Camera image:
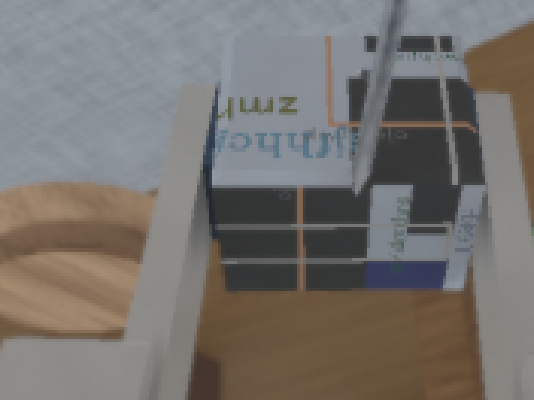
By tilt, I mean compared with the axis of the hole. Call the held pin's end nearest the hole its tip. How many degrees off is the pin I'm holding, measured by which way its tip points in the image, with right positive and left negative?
-6.8°

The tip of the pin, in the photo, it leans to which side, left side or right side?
left

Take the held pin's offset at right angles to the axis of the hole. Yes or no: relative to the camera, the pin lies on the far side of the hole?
No

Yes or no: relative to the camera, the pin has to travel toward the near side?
No

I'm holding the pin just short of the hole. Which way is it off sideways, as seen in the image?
Left.

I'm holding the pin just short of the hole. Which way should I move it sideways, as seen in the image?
Right.

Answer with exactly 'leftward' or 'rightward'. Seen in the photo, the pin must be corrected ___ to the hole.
rightward

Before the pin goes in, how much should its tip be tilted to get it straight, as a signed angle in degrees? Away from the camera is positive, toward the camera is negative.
+10.9°
